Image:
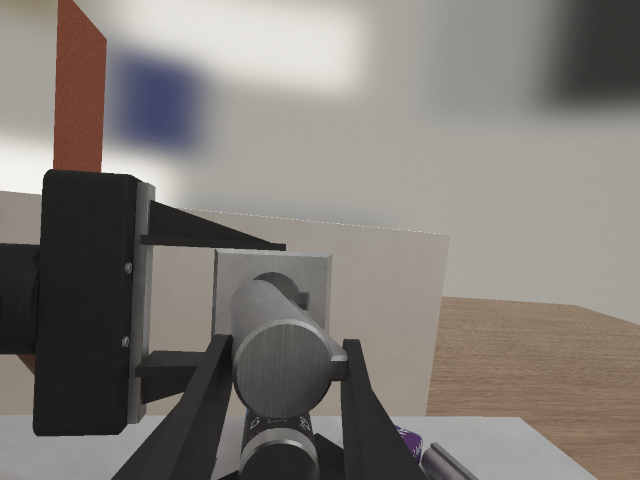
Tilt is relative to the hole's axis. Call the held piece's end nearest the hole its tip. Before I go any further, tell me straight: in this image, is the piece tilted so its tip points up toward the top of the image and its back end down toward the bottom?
Yes
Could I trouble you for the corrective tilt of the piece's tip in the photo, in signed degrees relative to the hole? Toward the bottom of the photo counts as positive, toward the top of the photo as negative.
+1.9°
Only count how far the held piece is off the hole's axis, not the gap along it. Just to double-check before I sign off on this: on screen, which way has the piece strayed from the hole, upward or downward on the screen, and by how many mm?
Downward, 1 mm
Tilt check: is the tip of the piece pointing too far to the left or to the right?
left
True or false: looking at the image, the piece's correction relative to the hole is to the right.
True
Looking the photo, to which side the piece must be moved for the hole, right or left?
Right
